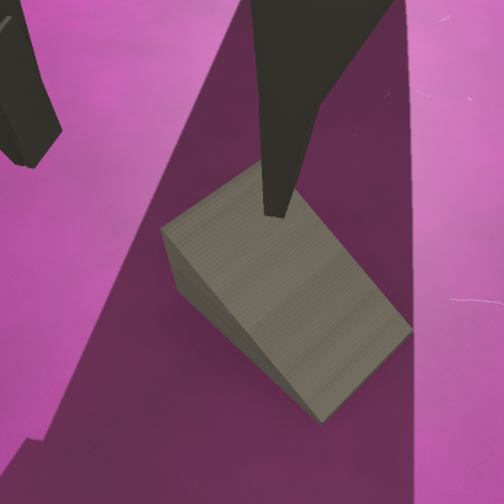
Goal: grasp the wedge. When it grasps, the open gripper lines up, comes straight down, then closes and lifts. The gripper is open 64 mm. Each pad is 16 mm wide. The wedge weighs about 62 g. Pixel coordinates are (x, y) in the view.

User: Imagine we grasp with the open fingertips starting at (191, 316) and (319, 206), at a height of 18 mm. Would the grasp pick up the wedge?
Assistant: Yes
